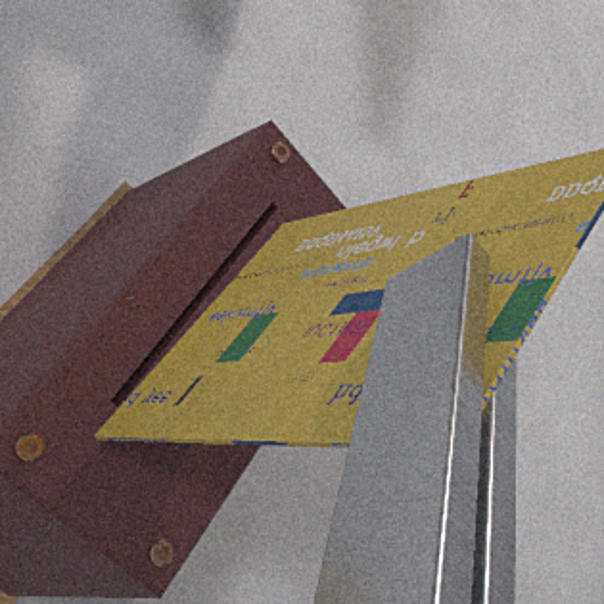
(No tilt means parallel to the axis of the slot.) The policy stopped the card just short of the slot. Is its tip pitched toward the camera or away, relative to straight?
Its tip is pitched away from the camera.

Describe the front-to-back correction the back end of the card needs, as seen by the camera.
Leaning away from the camera

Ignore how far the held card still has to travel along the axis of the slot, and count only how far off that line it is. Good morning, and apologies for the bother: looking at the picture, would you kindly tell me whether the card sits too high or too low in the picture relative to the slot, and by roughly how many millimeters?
Too low, by 5 mm

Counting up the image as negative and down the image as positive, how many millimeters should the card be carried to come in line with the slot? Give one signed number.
-5 mm

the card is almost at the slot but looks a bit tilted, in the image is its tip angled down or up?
its tip is angled up.

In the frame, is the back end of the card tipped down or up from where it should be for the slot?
down

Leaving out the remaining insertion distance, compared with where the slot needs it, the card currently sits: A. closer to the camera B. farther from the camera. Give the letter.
A

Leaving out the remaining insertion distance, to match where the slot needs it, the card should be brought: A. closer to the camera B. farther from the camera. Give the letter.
B
